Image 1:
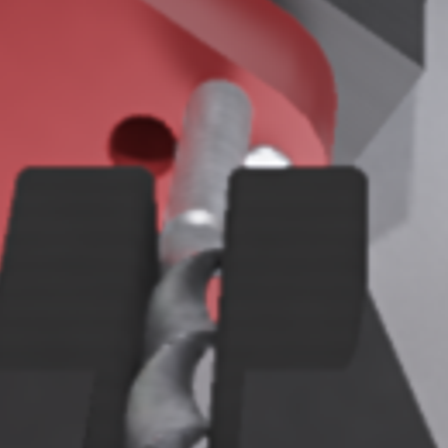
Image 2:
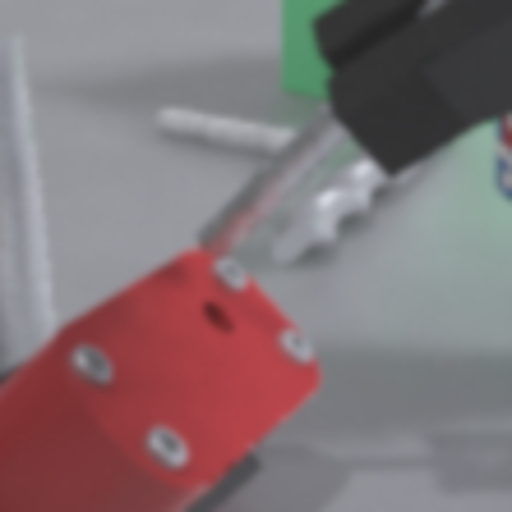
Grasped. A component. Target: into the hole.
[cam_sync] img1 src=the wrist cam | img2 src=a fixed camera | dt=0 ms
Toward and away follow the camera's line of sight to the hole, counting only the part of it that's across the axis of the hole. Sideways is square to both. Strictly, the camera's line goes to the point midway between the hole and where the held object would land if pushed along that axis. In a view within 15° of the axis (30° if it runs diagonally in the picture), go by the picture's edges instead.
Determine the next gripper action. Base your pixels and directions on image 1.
Move the component 4 mm left and 6 mm farther from the camera. Then guide it straight in.
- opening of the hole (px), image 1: [142, 148]
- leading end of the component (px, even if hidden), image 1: [219, 110]
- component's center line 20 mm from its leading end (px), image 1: [200, 222]
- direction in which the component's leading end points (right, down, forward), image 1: [0.00, -0.37, 0.93]
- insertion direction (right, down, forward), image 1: [0.02, -0.37, 0.93]
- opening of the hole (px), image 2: [219, 317]
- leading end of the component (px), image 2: [209, 247]
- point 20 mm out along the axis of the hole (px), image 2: [333, 208]
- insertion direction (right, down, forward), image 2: [-0.64, 0.64, 0.42]
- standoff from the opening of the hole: 4 mm
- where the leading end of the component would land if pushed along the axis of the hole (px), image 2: [186, 269]
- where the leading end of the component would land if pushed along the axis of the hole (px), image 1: [223, 90]
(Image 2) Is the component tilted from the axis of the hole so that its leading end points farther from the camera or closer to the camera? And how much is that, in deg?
1 deg closer
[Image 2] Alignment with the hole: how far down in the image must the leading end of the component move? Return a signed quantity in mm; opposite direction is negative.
7
